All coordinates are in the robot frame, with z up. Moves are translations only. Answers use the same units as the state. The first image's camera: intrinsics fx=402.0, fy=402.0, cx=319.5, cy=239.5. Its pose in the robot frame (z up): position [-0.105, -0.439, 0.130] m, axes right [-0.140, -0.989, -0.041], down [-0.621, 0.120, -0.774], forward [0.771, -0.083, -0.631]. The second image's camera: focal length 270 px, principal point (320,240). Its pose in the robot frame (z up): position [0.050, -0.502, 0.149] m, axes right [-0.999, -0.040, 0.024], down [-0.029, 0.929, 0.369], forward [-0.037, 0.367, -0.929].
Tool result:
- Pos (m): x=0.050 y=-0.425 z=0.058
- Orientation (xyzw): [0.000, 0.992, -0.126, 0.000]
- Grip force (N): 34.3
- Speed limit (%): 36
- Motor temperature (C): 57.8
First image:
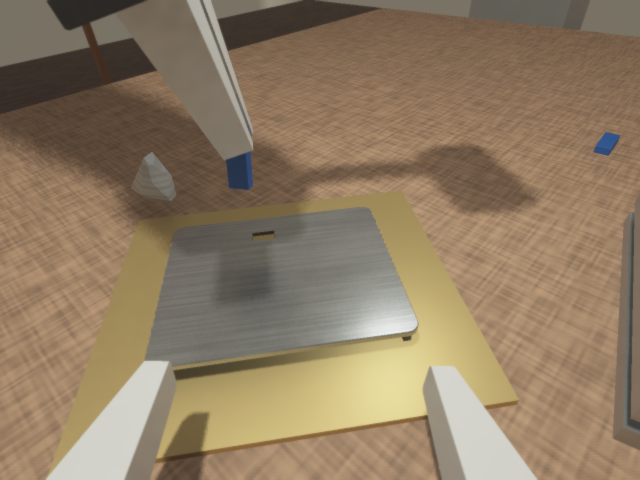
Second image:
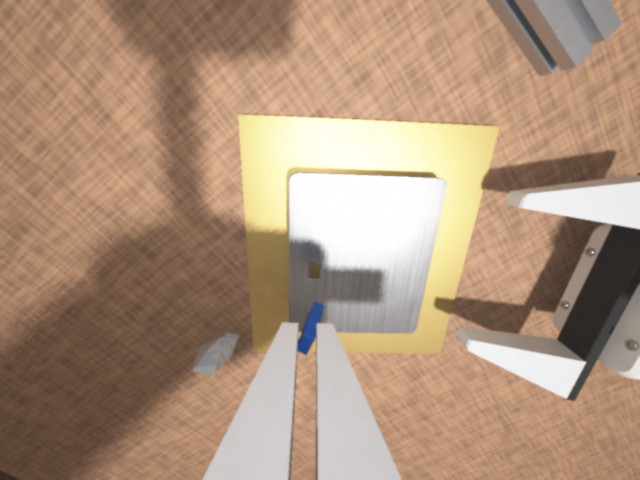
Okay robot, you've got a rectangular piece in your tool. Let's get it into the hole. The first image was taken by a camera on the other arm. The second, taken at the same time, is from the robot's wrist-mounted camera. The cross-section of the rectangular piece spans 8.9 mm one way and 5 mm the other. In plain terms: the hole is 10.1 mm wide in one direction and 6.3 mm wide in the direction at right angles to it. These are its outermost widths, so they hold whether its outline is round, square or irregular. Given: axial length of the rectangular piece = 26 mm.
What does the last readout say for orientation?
[0.000, 0.992, -0.126, 0.000]
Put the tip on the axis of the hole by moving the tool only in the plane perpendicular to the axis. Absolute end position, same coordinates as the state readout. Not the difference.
x=0.051 y=-0.431 z=0.058
